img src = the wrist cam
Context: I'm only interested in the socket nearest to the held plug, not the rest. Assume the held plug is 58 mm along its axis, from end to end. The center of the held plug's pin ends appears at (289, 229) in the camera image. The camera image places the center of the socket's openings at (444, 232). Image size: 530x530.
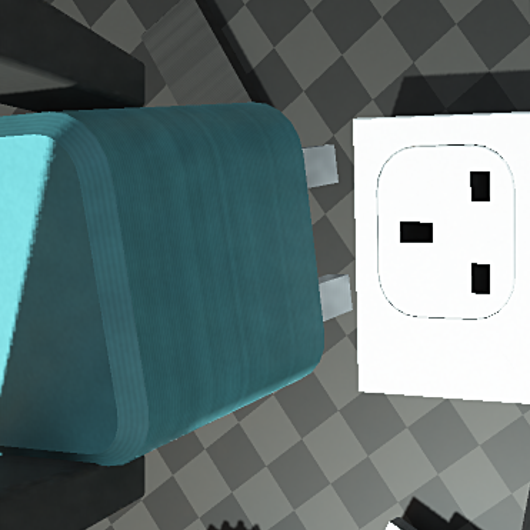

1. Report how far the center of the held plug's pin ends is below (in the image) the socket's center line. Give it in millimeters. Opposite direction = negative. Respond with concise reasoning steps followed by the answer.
Tip at (289, 229), socket at (444, 232)
Gap along the axis ≈ 69.0 mm
Pushed straight in, it lands at (450, 221)
Its miss has a component of 10.8 px up in the image
Scale that way ≈ 4.15 px/mm
Offset = 10.8 / 4.15 = 2.6 mm
=> -2.6

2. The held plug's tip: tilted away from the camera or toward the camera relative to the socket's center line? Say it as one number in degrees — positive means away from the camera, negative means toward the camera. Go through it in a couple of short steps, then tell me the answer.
If it were straight, the held plug would be seen about 33° from end-on
It's seen about 37° from end-on
Its tail end leans 37 - 33 = 4° away from the camera, so its tip points toward the camera
=> -4

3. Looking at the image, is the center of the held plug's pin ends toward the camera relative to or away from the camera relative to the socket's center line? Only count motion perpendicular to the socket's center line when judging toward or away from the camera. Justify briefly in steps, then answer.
Tip at (289, 229), socket at (444, 232)
Gap along the axis ≈ 69.0 mm
Pushed straight in, it lands at (450, 221)
Its miss has a component of 6.9 px toward the camera
Scale that way ≈ 3.78 px/mm
Offset = 6.9 / 3.78 = 1.8 mm
=> toward

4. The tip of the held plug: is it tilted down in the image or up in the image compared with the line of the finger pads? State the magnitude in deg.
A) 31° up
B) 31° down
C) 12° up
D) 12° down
C

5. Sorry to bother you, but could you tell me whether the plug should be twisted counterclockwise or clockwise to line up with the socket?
Clockwise

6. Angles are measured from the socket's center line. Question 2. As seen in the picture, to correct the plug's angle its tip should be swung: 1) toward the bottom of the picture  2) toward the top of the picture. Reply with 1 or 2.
1

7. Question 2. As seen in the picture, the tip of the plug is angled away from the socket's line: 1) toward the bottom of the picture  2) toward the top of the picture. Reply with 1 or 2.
2
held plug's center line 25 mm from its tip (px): (191, 253)
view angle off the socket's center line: 25°
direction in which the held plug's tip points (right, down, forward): [0.39, -0.21, 0.90]
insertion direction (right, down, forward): [0.35, -0.09, 0.93]
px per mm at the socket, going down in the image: 4.1
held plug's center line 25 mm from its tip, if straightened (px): (196, 234)
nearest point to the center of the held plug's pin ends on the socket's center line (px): (281, 244)
